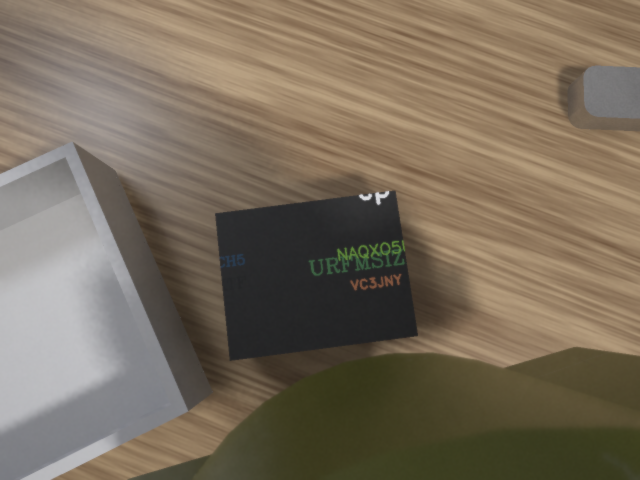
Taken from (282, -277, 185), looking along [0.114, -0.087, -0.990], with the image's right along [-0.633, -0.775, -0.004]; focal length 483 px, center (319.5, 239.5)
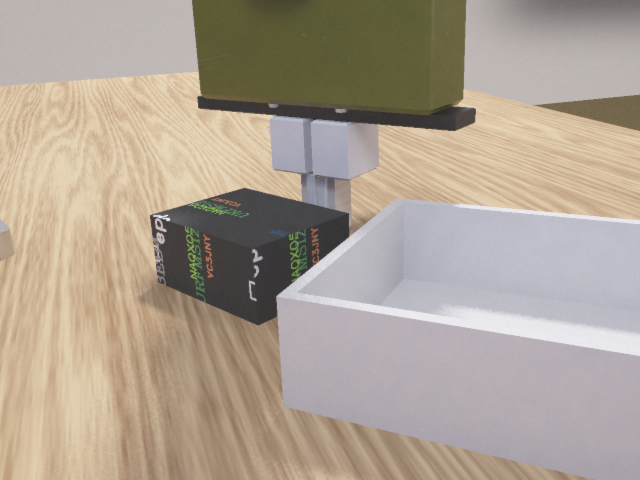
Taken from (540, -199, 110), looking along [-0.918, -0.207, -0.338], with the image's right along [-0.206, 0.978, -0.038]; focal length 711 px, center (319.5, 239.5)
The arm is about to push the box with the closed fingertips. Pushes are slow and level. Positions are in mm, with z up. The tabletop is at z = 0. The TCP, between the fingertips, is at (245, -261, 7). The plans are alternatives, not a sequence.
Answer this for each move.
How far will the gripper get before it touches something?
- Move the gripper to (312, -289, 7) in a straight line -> About 21 mm
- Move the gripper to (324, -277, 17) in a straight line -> About 22 mm
